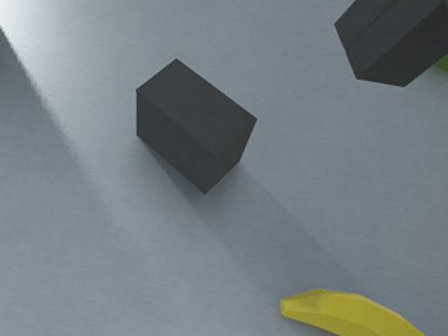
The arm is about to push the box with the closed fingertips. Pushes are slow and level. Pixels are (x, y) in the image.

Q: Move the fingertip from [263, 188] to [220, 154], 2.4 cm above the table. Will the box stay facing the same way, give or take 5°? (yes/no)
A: yes

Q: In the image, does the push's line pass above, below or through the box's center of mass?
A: Through it

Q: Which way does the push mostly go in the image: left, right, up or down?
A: left
